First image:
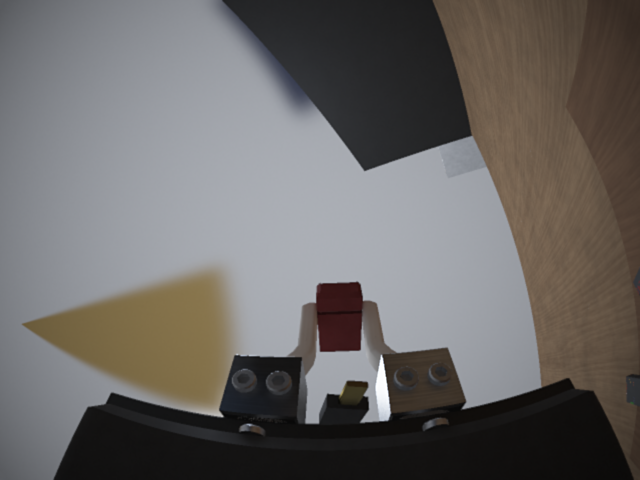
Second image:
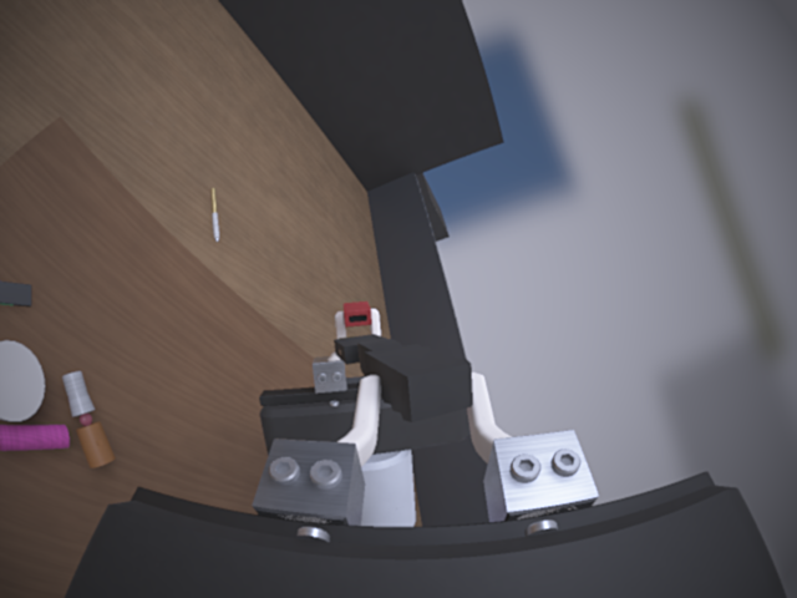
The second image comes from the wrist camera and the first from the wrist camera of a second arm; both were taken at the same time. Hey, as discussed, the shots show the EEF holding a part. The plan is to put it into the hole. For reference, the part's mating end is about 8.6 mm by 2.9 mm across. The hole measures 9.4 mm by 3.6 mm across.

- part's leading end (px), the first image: (357, 383)
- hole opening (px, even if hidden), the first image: (340, 344)
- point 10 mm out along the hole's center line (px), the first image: (340, 363)
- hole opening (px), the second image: (358, 318)
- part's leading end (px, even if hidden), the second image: (347, 339)
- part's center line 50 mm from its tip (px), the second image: (380, 358)
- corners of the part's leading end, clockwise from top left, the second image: (338, 338), (355, 335), (356, 341), (338, 343)
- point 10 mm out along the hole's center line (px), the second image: (359, 323)
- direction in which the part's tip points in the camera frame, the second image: [-0.34, -0.02, 0.94]
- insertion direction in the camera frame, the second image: [-0.14, -0.18, 0.97]
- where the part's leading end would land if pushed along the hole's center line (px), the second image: (346, 330)
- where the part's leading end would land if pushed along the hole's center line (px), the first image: (359, 354)
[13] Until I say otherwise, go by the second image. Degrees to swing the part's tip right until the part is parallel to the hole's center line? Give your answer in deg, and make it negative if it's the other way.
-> +11
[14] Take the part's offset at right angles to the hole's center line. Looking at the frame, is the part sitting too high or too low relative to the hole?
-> Too low
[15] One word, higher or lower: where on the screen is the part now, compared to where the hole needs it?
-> lower
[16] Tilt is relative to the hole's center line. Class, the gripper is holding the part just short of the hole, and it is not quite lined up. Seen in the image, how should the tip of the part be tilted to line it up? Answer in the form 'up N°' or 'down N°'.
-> up 9°
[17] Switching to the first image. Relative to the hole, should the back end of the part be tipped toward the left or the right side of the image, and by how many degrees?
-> Toward the right side, 13 degrees
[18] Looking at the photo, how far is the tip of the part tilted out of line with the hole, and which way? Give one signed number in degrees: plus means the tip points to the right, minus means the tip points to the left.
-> 13°
